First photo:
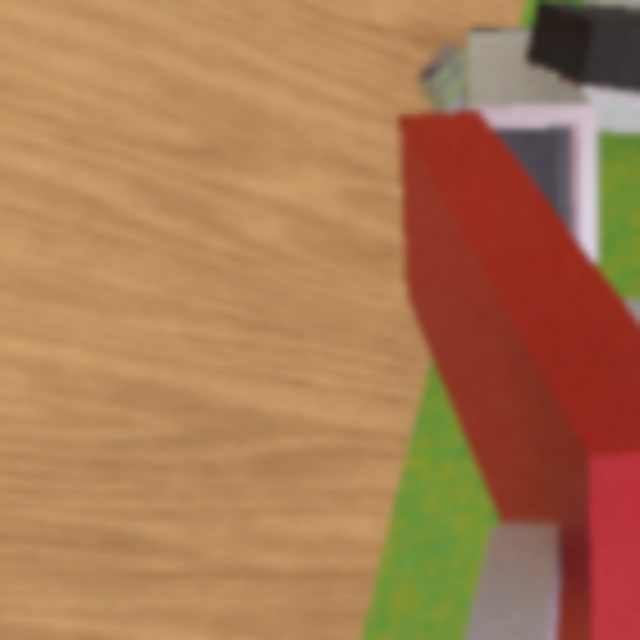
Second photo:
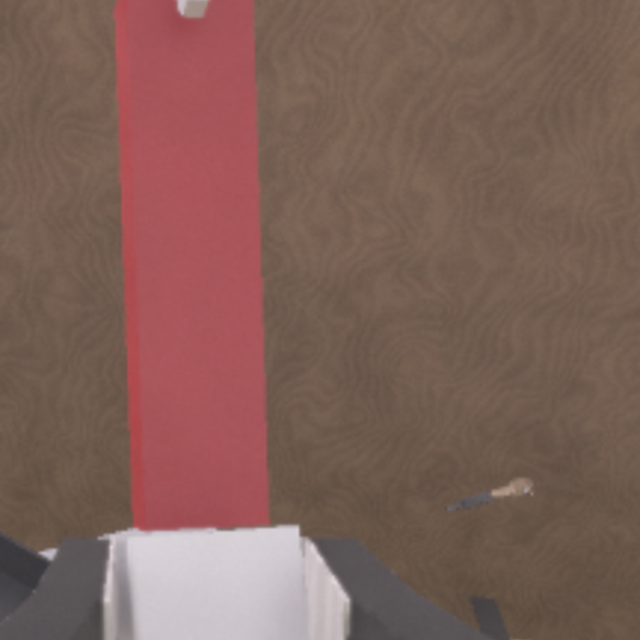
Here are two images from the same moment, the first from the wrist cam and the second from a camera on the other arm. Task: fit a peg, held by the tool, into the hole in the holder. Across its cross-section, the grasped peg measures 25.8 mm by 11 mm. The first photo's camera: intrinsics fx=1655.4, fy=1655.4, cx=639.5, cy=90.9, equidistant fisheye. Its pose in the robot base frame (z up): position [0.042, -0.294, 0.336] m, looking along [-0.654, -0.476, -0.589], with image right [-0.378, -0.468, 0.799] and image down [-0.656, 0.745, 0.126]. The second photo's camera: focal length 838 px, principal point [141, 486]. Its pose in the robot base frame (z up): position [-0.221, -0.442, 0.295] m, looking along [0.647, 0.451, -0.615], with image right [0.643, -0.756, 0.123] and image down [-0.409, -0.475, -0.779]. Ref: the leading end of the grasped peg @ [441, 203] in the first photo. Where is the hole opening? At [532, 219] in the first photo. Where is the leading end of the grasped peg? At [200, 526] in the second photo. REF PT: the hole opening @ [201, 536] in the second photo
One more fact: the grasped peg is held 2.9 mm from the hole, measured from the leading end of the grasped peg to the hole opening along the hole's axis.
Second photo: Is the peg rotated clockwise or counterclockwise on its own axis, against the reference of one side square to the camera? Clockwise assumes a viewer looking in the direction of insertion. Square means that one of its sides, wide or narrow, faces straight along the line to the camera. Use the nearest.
Counterclockwise
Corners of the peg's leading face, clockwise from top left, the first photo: [398, 114], [478, 109], [484, 288], [406, 295]

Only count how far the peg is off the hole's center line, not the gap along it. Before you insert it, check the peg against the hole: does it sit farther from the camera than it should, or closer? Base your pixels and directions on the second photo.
Farther

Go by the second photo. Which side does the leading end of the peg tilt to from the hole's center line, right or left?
Left

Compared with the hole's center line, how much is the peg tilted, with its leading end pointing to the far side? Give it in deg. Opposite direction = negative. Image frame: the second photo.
9

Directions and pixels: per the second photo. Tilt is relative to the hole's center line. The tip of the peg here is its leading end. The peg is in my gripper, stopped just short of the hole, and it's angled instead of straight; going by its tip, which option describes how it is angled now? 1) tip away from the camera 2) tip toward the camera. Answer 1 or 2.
1
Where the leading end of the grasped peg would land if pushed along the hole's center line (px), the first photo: [442, 196]
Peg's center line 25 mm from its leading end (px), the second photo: [196, 405]
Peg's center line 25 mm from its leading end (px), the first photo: [473, 261]
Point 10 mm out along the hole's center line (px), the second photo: [196, 484]
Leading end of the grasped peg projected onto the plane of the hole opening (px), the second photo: [201, 540]
